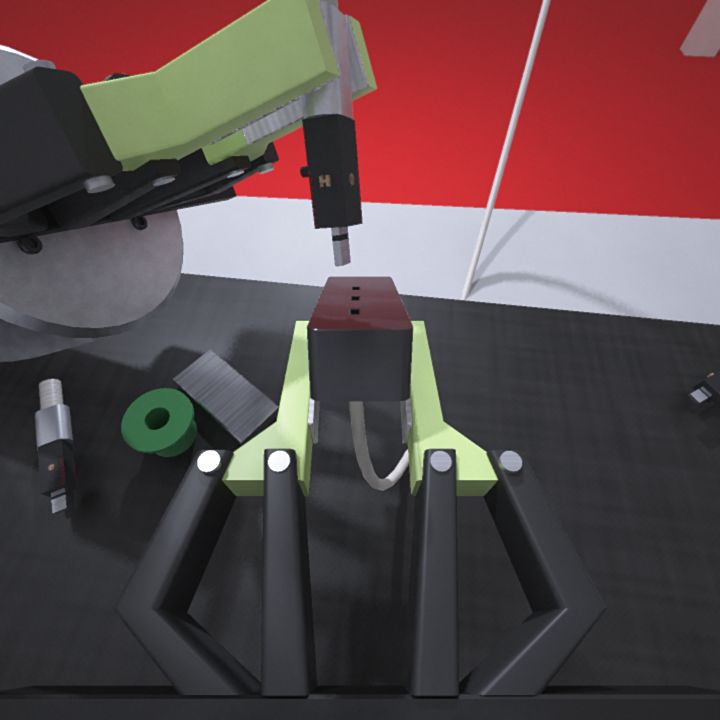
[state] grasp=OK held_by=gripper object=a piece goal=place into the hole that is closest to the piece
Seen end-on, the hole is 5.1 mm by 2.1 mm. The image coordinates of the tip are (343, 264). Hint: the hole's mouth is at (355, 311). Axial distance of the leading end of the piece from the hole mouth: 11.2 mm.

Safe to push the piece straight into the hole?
No. Swing the piece's tail end 5° right, pivoting on its tip. Roll it 21° counterclockwise, as seen from its tail end. Shift the piece 3 mm right and 3 mm farther from the camera. Then slide it straight in.

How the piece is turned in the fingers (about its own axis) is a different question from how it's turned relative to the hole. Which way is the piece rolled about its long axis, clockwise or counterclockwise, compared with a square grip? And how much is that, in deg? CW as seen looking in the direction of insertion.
1° clockwise

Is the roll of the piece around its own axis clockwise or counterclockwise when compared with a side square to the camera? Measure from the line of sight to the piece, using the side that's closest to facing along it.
clockwise

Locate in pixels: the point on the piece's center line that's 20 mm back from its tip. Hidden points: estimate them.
(333, 163)

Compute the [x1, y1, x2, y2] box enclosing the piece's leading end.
[334, 262, 350, 266]

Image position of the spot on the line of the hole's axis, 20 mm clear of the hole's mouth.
(354, 221)

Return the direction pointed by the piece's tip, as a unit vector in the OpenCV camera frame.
[0.08, 0.93, 0.35]

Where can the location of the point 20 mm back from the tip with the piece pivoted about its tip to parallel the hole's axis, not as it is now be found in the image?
(341, 163)

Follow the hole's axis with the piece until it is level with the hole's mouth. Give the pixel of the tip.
(343, 314)
